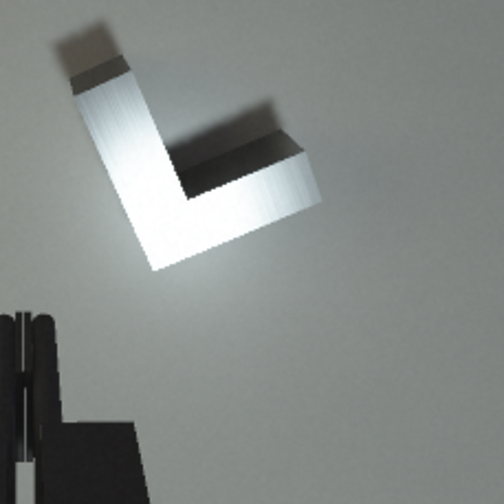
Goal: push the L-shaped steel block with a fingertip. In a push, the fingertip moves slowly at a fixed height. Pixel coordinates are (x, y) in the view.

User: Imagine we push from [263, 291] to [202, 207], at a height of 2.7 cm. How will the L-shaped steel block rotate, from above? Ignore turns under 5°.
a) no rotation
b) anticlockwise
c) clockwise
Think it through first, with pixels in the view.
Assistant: In the view, it goes mostly up.
The center of mass is at [178, 172]. Projected to the push's height, it's at [183, 182].
The push's line passes through the center of mass.
Pushing up, through the center of mass, slides it with almost no turn.
Answer: a
